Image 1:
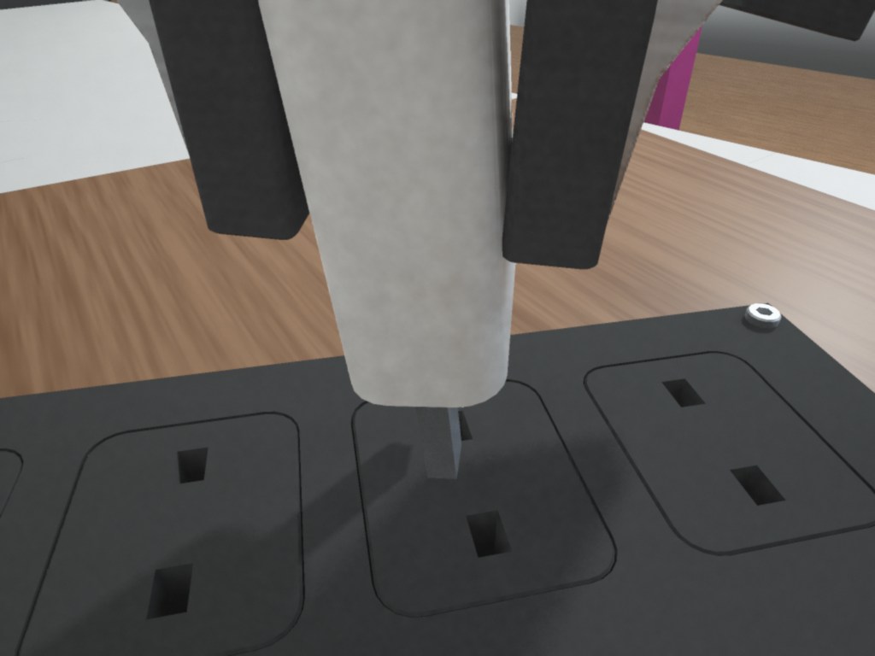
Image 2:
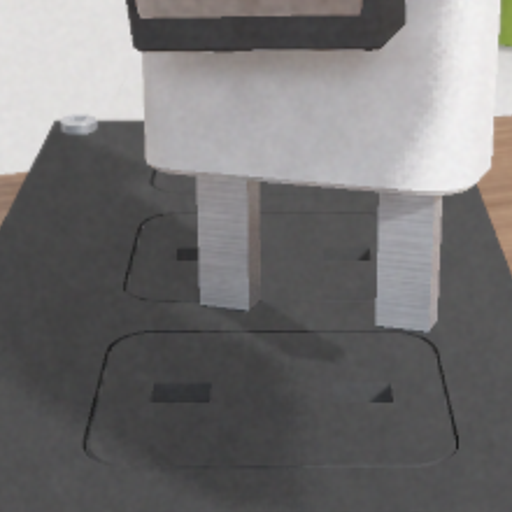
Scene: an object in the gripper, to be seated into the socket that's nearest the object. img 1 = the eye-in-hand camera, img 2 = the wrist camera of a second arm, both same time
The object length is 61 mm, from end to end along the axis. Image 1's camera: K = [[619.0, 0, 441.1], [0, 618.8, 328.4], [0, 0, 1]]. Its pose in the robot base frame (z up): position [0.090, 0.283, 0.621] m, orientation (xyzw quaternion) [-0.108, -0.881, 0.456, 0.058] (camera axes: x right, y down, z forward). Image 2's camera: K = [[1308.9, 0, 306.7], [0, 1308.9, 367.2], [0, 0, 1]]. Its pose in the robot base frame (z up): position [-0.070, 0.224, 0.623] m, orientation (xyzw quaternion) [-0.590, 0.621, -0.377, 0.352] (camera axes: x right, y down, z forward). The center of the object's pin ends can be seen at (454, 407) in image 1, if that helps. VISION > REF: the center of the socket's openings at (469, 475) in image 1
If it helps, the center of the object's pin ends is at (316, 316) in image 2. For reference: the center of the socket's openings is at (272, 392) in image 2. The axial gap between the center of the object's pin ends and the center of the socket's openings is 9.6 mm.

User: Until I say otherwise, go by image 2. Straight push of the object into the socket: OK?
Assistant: Not yet. Tilt the object's top 6 degrees towards the camera, pivoting on its tip. Twist it 20 degrees counterclockwise, as seen from its top. Move the object 5.3 mm left and 1.4 mm towards the camera. Then push it straight in.
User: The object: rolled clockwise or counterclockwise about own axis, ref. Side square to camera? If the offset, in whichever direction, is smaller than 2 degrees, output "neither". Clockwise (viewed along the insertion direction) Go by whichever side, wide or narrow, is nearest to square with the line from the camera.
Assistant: Clockwise
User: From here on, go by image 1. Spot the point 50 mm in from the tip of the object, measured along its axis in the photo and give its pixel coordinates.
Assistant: (415, 68)
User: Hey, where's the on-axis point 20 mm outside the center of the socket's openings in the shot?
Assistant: (473, 376)
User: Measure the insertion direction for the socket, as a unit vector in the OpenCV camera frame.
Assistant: [0.00, 0.82, 0.58]
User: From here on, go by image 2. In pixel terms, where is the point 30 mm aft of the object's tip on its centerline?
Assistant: (318, 60)
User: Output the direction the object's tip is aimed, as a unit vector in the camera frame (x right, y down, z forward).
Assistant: [0.00, 0.93, 0.38]
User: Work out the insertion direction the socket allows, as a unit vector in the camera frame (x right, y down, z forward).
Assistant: [-0.01, 0.88, 0.47]
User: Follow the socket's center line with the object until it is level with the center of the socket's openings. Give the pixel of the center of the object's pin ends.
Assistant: (315, 387)
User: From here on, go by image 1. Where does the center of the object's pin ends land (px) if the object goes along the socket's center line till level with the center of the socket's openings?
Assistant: (453, 451)
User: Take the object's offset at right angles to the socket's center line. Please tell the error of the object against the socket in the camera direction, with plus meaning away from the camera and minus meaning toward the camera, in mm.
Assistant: +4.8 mm
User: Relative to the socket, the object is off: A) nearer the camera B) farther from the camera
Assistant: B
